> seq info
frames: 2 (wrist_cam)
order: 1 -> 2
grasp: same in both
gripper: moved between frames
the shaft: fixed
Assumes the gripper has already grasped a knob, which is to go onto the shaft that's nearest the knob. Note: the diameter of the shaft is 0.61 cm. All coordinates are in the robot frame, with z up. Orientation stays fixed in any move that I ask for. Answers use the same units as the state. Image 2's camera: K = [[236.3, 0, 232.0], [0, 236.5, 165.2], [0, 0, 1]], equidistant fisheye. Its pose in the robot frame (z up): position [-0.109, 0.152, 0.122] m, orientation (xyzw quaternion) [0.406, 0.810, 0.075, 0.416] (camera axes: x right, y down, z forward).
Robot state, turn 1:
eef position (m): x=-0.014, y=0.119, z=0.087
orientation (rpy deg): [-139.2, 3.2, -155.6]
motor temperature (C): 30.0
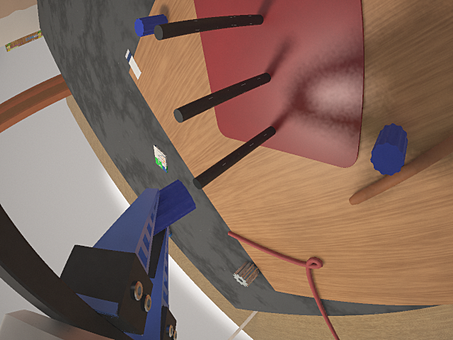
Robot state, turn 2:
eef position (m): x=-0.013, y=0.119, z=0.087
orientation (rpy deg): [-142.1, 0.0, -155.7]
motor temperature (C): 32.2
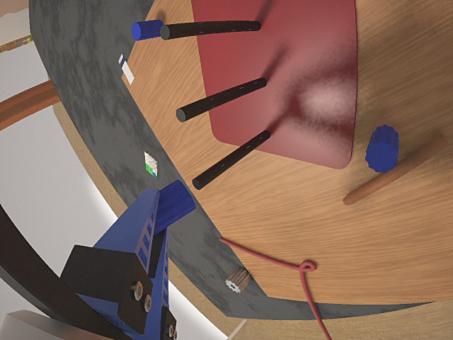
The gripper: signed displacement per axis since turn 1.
x=0.001, y=0.000, z=0.000
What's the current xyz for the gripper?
x=-0.013, y=0.119, z=0.087
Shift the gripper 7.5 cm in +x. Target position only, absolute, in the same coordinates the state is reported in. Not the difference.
x=0.062, y=0.119, z=0.087
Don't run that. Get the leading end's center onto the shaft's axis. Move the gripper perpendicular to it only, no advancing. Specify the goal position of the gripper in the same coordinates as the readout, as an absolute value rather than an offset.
x=-0.013, y=0.118, z=0.087
